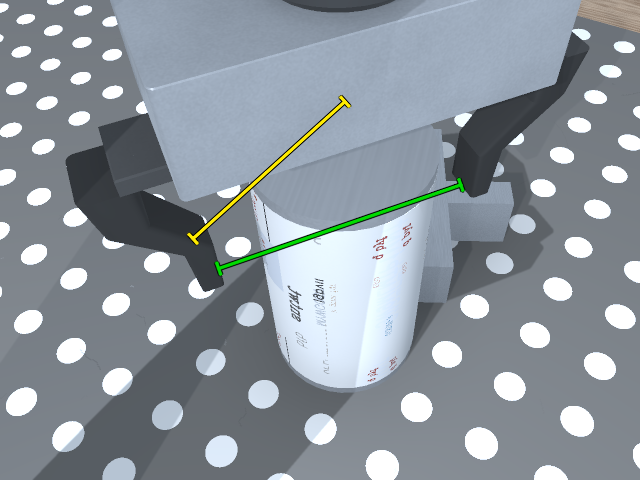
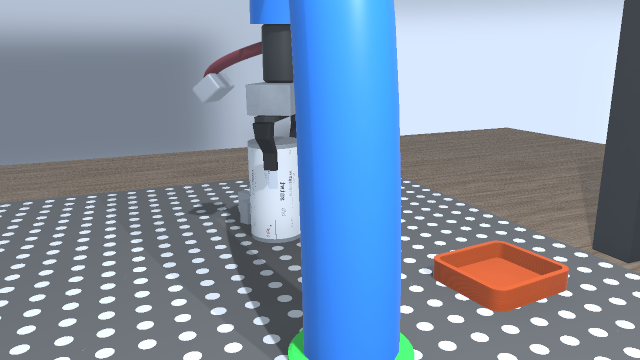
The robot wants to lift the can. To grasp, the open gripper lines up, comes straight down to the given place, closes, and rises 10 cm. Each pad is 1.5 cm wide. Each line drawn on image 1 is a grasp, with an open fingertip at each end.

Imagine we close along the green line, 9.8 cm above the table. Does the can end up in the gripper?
Yes.
